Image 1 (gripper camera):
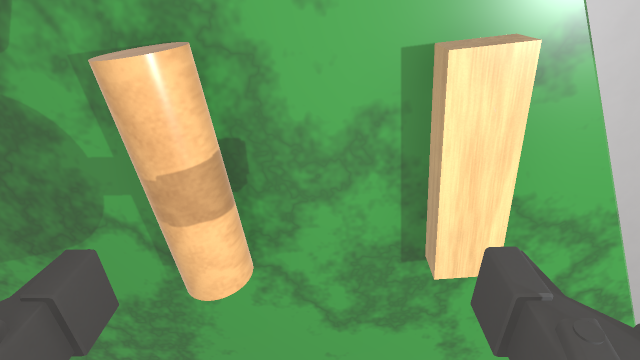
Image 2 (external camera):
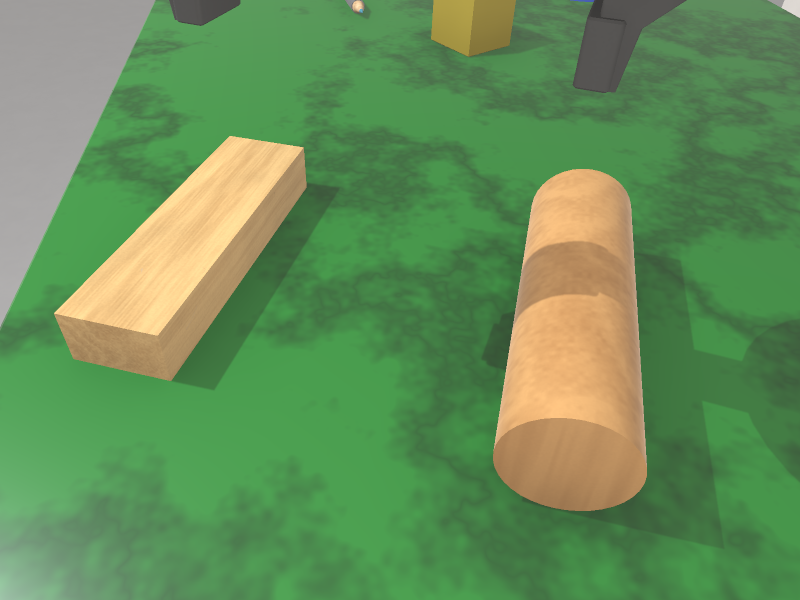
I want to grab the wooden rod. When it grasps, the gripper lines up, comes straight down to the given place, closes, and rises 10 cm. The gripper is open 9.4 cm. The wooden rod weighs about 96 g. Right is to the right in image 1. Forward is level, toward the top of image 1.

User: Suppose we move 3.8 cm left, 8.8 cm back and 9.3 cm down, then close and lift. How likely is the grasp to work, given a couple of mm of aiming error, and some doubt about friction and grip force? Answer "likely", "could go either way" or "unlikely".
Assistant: could go either way

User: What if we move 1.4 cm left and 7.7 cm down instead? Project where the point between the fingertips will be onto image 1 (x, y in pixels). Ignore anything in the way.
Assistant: [275, 152]

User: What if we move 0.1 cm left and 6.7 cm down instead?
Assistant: [301, 162]
